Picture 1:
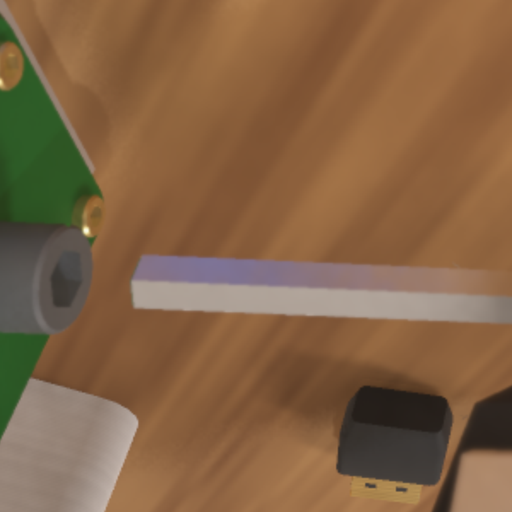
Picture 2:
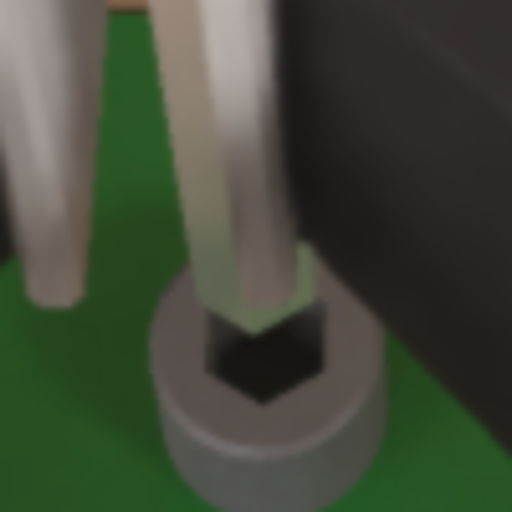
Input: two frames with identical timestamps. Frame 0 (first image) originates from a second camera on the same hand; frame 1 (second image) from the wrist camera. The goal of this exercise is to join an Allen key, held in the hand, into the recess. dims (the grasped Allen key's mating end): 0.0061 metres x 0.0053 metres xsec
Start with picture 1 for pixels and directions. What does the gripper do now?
It's lined up and straight, so push it straight in.
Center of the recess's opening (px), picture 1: [66, 278]
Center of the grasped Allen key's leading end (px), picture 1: [141, 281]
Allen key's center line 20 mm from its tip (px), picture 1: [339, 290]
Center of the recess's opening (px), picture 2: [266, 336]
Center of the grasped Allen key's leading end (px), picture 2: [257, 271]
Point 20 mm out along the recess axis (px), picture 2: [242, 152]
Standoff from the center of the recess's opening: 7 mm
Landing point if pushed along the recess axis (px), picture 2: [265, 336]
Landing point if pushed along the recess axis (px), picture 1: [66, 278]
